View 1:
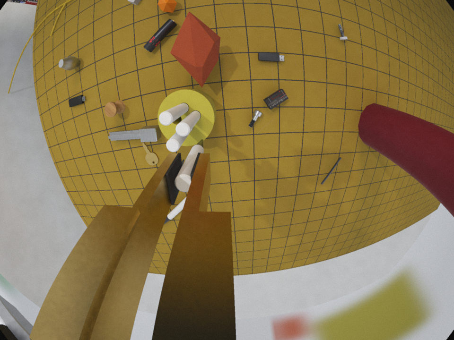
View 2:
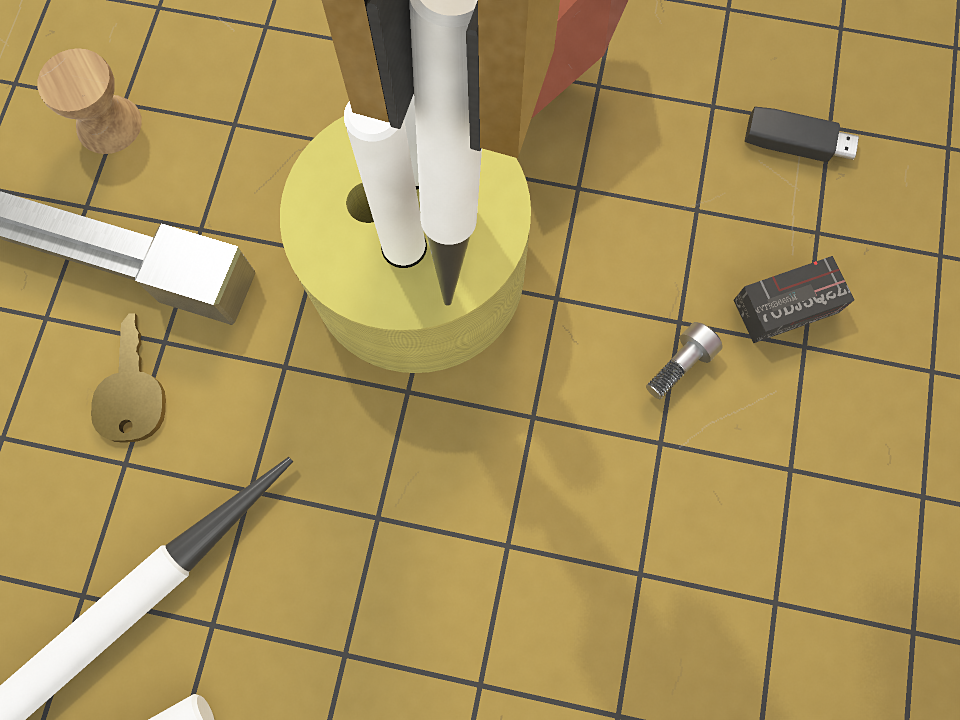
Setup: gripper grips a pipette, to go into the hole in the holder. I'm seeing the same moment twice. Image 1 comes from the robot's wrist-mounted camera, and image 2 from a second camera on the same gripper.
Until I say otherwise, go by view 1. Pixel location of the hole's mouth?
[176, 119]

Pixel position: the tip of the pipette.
[202, 140]

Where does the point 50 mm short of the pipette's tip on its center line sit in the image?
[196, 153]

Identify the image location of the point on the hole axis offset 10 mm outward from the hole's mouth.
[174, 121]

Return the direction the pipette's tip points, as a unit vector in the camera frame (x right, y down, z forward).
[-0.04, -0.39, 0.92]

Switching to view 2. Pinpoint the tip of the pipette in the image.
[447, 301]

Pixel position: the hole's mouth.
[368, 202]

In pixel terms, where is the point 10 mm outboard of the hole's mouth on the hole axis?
[363, 184]

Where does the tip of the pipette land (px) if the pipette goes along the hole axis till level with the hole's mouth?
[449, 311]

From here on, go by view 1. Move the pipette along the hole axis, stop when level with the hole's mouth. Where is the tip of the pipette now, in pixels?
[203, 138]

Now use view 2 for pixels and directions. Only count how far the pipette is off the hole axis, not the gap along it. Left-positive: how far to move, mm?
13.8 mm

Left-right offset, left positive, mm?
-13.8 mm

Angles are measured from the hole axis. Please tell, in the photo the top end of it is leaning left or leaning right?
right

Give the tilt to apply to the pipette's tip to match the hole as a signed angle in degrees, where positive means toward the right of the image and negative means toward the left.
+4°

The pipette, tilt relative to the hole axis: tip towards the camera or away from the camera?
towards

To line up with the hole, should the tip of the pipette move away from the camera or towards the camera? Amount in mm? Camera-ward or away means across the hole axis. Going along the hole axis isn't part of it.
away, 34.4 mm

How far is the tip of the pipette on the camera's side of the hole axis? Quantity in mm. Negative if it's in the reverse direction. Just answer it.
+34.4
